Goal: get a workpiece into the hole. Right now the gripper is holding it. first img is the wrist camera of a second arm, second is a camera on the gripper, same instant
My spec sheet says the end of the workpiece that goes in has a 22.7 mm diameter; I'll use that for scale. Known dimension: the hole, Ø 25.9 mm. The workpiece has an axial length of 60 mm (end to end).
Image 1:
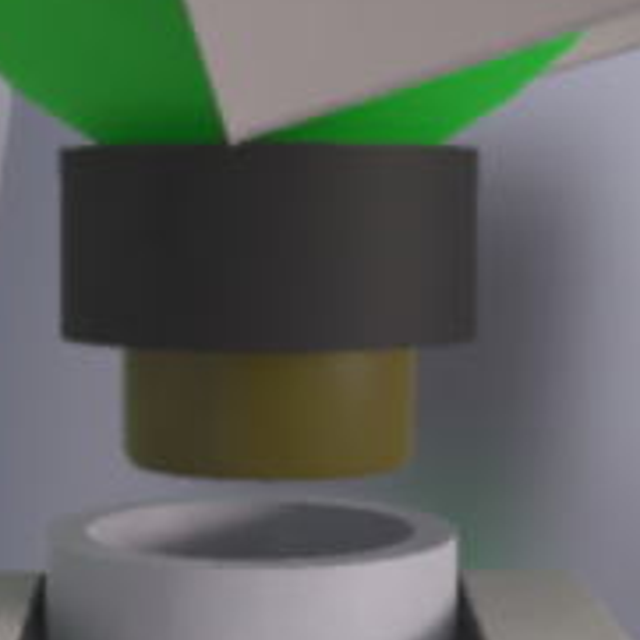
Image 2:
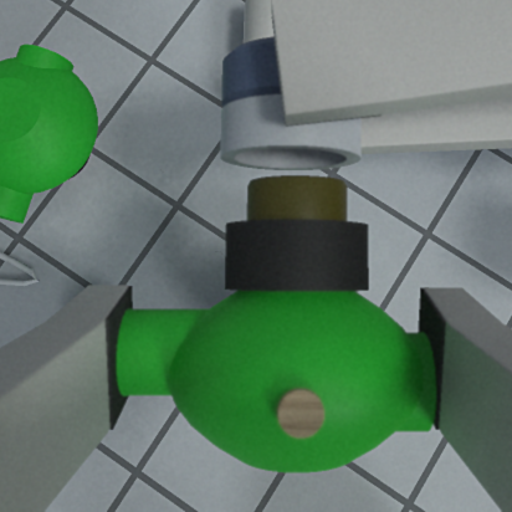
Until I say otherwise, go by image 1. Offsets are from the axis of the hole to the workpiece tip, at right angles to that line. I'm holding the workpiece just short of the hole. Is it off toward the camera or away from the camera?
It's off toward the camera.
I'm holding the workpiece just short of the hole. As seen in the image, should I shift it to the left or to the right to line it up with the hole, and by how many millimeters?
To the left, 1.3 mm
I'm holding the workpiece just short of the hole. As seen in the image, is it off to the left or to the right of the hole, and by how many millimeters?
To the right, 1.3 mm
